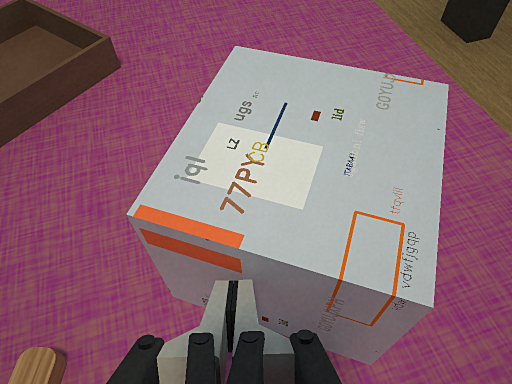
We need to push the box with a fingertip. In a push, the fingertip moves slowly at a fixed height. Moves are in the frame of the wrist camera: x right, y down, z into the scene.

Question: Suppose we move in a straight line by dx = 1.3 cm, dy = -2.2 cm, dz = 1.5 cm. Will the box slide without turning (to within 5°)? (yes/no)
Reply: yes

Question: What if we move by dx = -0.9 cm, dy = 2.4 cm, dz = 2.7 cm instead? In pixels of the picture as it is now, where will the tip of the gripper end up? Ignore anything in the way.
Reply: (218, 335)

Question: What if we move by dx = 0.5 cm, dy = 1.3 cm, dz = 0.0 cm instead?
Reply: (246, 333)
